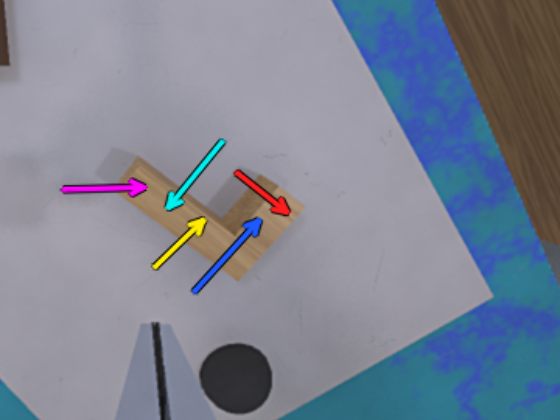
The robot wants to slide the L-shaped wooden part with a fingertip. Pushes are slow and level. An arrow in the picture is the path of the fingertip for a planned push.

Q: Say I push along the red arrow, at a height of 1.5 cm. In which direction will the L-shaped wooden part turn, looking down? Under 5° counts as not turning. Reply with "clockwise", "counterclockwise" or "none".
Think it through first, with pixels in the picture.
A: The push goes from [237, 172] to [286, 212].
In the picture, it goes mostly right.
The center of mass is at [208, 215].
The push's line passes above the center of mass.
Pushing right, above the center of mass, turns it clockwise.
Answer: clockwise
